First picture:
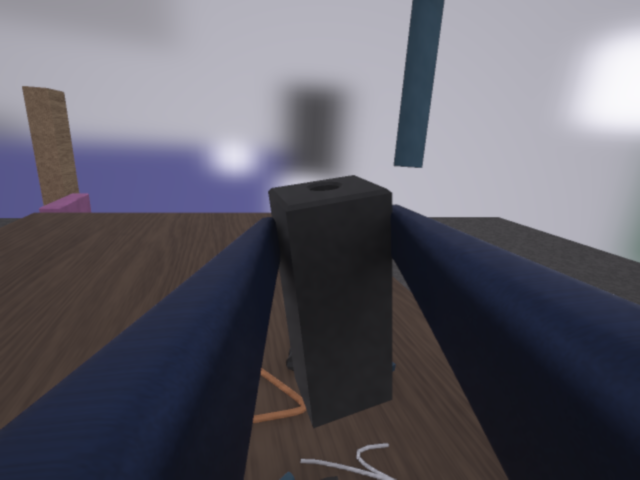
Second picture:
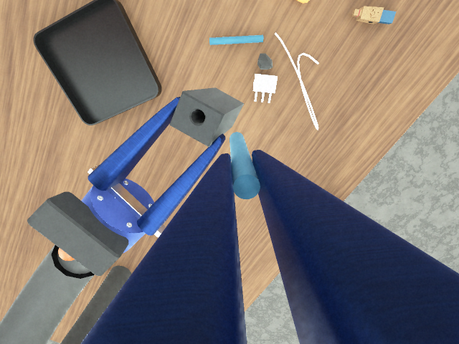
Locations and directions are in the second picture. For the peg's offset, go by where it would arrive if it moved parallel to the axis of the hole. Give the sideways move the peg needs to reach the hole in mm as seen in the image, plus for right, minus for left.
-29 mm

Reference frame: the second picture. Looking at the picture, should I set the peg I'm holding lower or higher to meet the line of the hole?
higher

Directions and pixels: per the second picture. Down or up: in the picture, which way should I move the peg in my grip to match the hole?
up

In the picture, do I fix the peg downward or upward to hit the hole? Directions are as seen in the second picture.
Fix it upward in the picture.

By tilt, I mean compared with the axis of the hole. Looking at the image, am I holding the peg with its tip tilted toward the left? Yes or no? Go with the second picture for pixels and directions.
Yes

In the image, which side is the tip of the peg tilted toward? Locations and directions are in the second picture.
Left
